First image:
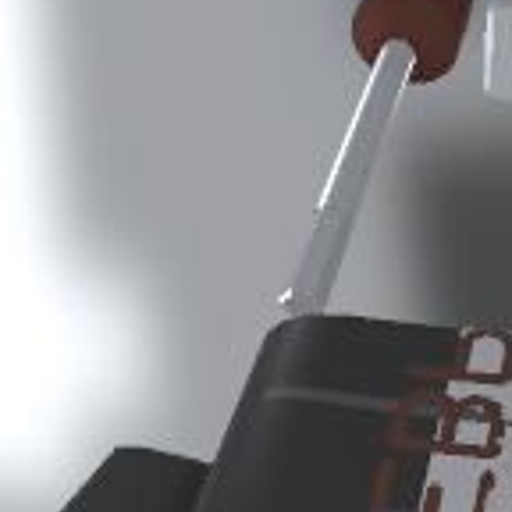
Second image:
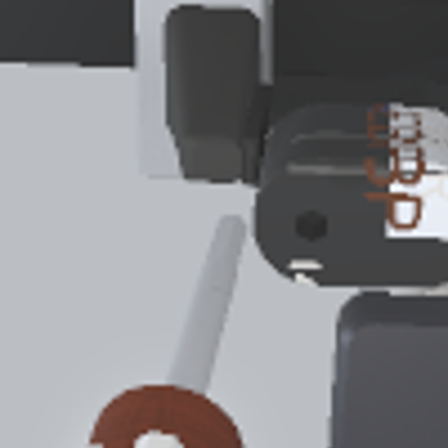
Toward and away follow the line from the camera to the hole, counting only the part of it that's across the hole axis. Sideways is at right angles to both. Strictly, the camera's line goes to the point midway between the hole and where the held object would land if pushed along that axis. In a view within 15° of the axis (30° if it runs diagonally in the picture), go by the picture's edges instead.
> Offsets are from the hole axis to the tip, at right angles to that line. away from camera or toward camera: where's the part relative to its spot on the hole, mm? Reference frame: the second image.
toward camera, 3 mm
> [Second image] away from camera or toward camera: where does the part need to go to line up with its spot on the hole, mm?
away from camera, 3 mm
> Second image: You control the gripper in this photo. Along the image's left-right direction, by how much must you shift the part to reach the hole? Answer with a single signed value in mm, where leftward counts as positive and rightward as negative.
-8 mm
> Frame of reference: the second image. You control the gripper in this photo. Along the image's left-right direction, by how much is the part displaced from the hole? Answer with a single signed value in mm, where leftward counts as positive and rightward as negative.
+8 mm
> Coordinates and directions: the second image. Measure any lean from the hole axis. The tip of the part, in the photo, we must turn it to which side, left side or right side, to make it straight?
left
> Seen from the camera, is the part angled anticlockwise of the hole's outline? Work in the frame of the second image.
No
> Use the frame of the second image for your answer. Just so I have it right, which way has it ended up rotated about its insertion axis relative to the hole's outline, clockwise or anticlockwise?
Clockwise
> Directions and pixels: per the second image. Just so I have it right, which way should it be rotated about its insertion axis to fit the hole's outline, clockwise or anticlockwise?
Anticlockwise
